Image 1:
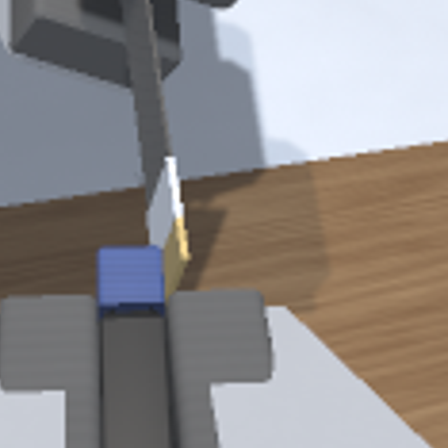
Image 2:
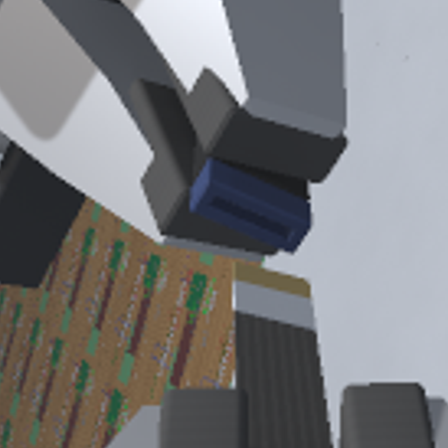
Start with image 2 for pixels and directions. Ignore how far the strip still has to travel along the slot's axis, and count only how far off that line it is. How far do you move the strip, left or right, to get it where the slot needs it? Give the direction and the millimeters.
2.1 mm left
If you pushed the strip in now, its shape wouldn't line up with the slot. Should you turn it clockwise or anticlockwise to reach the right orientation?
Turn it clockwise.
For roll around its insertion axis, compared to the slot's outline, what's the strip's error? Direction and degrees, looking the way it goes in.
Counterclockwise 9°
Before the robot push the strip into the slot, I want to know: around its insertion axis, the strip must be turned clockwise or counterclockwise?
Clockwise
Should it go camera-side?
Yes.
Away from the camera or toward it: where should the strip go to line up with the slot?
Toward it
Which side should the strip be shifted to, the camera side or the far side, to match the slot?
The camera side, 5.7 mm.
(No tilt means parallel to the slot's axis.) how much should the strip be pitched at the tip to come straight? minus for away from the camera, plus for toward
+3°
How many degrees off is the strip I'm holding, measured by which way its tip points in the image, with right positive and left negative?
-2°
